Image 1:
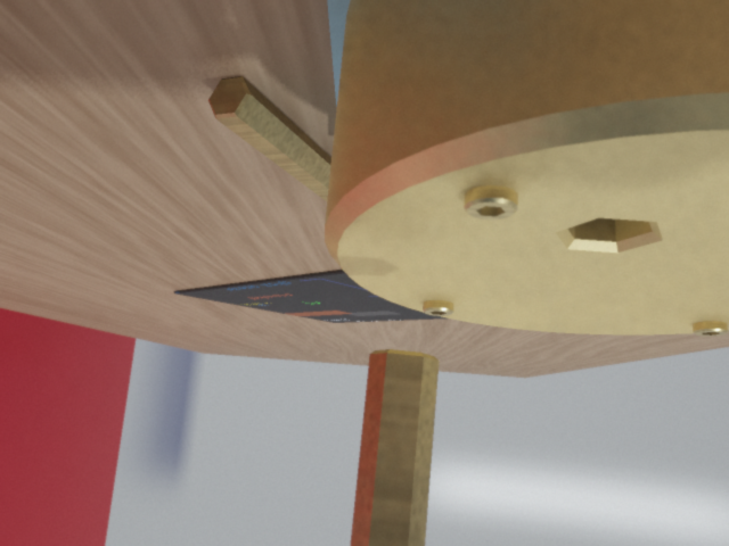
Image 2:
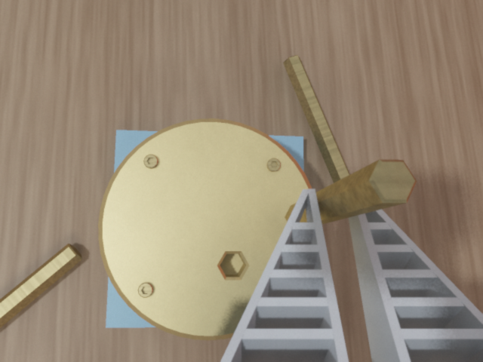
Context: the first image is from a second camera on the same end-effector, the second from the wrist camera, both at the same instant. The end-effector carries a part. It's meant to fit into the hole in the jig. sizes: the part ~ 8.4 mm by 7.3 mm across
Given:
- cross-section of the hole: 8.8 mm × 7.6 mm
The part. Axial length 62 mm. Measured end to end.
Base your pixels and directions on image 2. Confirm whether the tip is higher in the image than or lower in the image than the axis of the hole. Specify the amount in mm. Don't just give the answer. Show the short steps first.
Tip at (297, 217), hole at (233, 265)
Gap along the axis ≈ 10.9 mm
Pushed straight in, it lands at (289, 218)
Its miss has a component of 46.8 px up in the image
Scale that way ≈ 3.02 px/mm
Offset = 46.8 / 3.02 = 15.5 mm
Final answer: higher, 15.5 mm
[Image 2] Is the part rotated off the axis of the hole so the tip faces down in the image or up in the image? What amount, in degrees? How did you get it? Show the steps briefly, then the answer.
Tip at (297, 217)
50 mm back along its center line: (363, 192)
If it were straight, that would be at (357, 206)
The difference has a component of 14.3 px up in the image
At about 5.16 px/mm, that's 14.3 / 5.16 = 2.8 mm
Its rear end leans asin(2.8 / 50) = 3° that way, so its tip points down in the image
Final answer: down, 3°
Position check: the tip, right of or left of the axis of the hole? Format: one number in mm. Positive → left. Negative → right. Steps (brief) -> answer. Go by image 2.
Tip at (297, 217), hole at (233, 265)
Gap along the axis ≈ 10.9 mm
Pushed straight in, it lands at (289, 218)
Its miss has a component of 56.8 px right
Scale that way ≈ 2.96 px/mm
Offset = 56.8 / 2.96 = 19.2 mm
Final answer: -19.2
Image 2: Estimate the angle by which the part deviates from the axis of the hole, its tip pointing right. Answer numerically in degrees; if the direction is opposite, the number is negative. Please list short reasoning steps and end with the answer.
Tip at (297, 217)
50 mm back along its center line: (363, 192)
If it were straight, that would be at (357, 206)
The difference has a component of 6.7 px right
At about 5.01 px/mm, that's 6.7 / 5.01 = 1.3 mm
Its rear end leans asin(1.3 / 50) = 1° that way, so its tip points left
Final answer: -1
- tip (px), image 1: (404, 353)
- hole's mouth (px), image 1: (609, 236)
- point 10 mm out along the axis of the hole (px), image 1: (612, 334)
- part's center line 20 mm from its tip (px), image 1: (389, 528)
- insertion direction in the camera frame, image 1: [0.08, -0.96, 0.28]
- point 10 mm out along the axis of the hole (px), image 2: (235, 267)
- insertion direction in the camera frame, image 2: [-0.10, 0.13, 0.99]
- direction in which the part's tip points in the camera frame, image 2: [-0.12, 0.18, 0.97]
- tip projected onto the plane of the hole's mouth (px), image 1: (409, 267)
